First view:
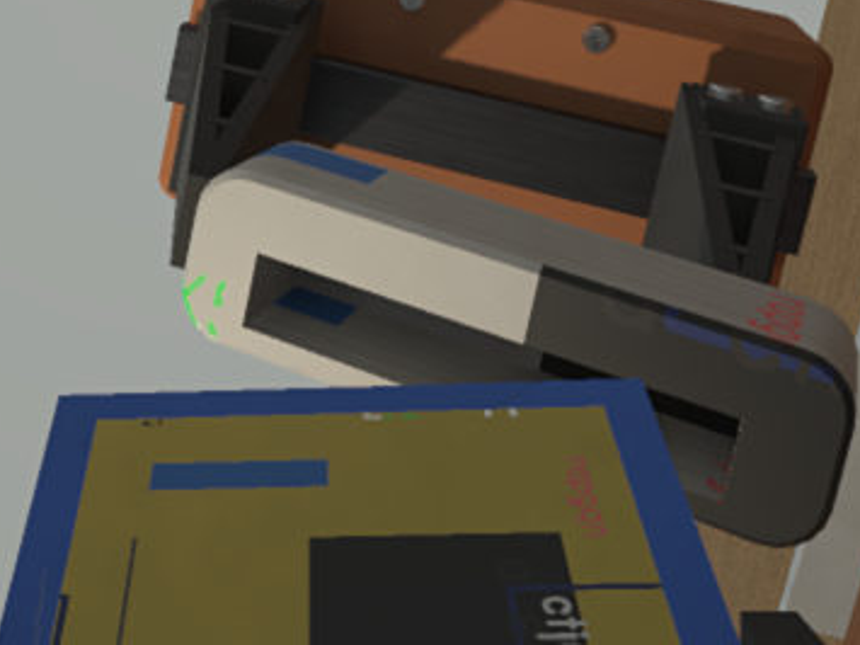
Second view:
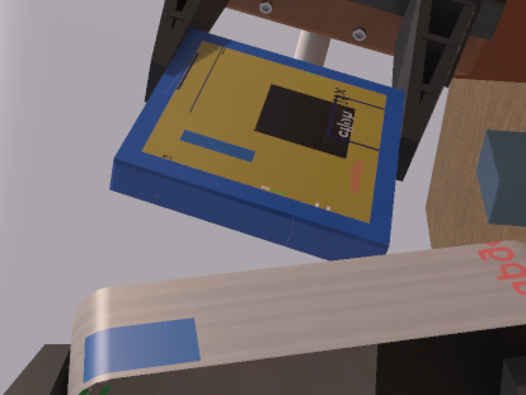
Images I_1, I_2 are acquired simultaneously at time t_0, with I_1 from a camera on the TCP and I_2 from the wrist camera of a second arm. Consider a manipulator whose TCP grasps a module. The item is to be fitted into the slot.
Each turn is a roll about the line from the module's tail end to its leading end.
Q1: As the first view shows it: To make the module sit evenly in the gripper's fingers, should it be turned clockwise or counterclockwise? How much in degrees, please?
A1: 0 degrees
